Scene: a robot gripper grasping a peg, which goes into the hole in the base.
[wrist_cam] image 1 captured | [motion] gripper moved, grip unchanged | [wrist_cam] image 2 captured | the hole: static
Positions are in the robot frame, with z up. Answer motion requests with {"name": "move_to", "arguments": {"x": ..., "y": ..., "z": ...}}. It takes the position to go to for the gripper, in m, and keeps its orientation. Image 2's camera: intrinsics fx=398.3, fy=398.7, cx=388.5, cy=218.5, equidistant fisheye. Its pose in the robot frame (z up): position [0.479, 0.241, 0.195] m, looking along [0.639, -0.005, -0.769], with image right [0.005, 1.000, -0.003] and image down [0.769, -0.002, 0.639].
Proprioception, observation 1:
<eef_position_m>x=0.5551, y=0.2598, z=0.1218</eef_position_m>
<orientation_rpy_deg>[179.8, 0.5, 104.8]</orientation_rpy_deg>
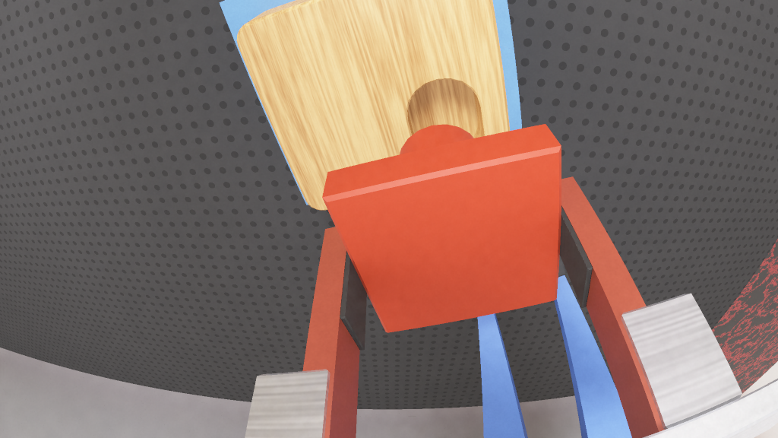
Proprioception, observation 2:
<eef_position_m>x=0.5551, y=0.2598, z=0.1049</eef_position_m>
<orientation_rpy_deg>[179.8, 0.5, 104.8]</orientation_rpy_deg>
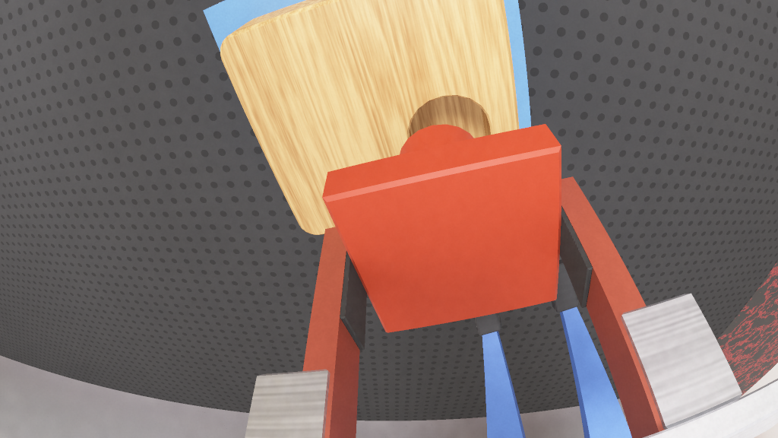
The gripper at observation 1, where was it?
x=0.5551, y=0.2598, z=0.1218
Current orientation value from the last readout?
[179.8, 0.5, 104.8]
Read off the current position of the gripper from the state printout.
x=0.5551, y=0.2598, z=0.1049
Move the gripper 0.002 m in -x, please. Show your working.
Now at x=0.5551, y=0.2598, z=0.1049
Move by x=-0.0020, y=0.0000, z=0.0000
x: 0.5551 - 0.0020 = 0.5531
y: 0.2598 + 0.0000 = 0.2598
z: 0.1049 + 0.0000 = 0.1049
So: {"name": "move_to", "arguments": {"x": 0.5531, "y": 0.2598, "z": 0.1049}}
